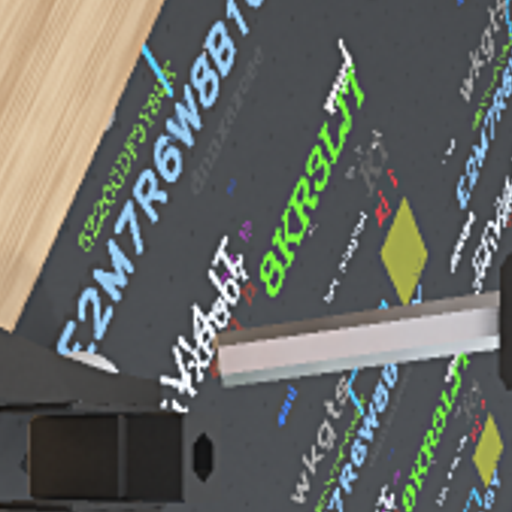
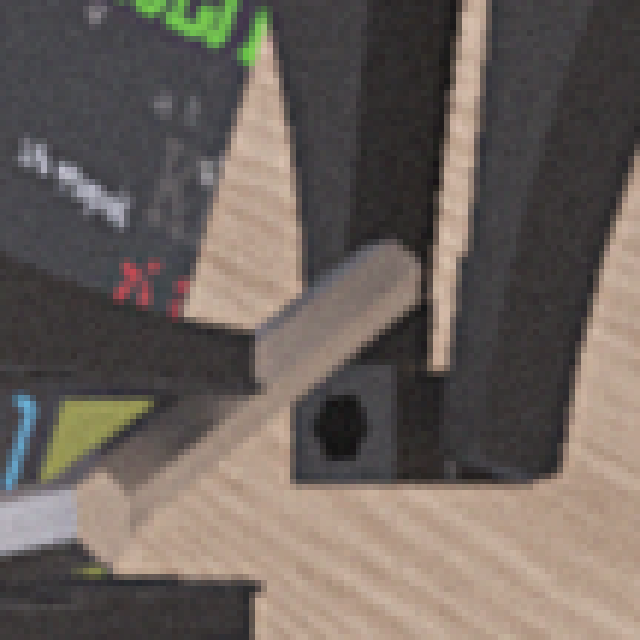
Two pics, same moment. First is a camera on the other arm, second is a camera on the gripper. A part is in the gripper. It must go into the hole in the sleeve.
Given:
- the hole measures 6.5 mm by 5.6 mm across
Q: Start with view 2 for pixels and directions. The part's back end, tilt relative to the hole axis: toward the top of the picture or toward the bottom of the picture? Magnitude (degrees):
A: Down, 23 degrees
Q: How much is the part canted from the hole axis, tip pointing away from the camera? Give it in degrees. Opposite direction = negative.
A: 11
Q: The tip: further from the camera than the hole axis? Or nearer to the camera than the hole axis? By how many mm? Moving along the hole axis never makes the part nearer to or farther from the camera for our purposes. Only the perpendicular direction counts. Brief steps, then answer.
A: View 2: tip at [391, 273], hole at [340, 426]
View 1: tip at [216, 360], hole at [203, 457]
Let g be the gap along the axis, d the offset away from view 2's camera, and s the offset downward in view 2
s ≈ -12.8 mm
In view 2 it looks -3.5 mm out along the axis: 0.6 g + 0.8 d + 0.05 s = -3.5
In view 1 it looks 1.5 mm out along the axis: 0.89 g - 0.05 d + 0.46 s = 1.5
Solving: g = 7.8 mm, d = -9.4 mm
Answer: Nearer, 9.4 mm
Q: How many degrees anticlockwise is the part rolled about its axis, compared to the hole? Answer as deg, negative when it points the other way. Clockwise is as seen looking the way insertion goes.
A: 9
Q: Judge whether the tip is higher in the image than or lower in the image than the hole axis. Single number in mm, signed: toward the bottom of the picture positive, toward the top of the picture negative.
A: -12.8
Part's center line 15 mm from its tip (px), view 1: [354, 340]
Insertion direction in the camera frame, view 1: [-0.83, 0.00, 0.56]
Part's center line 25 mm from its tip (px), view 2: [241, 389]
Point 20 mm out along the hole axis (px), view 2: [188, 420]
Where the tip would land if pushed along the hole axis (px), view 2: [445, 280]
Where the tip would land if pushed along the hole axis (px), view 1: [156, 364]
